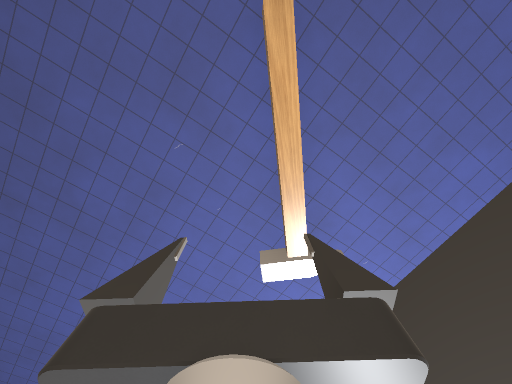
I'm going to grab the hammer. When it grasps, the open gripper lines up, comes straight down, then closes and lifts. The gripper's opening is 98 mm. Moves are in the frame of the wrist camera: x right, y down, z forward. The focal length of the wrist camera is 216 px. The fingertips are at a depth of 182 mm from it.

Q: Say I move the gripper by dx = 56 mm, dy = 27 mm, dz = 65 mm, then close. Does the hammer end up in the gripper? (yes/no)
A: yes

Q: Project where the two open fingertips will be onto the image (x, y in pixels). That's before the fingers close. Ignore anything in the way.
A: [254, 250] and [340, 247]

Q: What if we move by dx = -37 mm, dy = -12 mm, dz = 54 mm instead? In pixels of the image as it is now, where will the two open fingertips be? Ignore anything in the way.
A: [169, 216] and [259, 214]

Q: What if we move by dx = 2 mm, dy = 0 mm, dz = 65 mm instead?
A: [207, 226] and [293, 224]

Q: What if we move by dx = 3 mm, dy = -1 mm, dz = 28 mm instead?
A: [199, 231] and [300, 228]

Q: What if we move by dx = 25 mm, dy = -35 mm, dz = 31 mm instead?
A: [222, 196] and [322, 193]
